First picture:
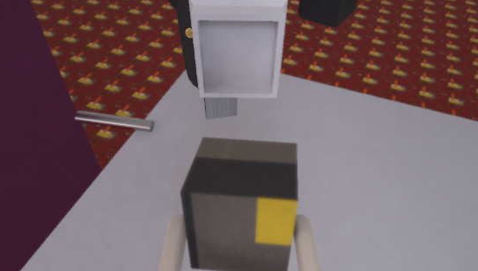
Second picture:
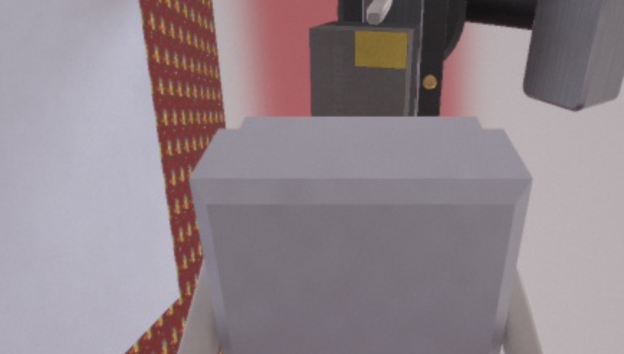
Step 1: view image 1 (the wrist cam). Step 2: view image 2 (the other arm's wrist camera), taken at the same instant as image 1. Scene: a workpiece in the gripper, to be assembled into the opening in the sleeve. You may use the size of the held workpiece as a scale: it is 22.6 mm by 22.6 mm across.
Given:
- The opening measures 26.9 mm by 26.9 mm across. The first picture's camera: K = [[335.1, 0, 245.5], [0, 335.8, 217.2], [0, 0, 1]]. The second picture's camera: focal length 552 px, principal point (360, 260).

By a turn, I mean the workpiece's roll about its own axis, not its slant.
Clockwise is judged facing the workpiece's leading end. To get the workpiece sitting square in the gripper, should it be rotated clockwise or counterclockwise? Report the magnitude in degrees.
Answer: 0°
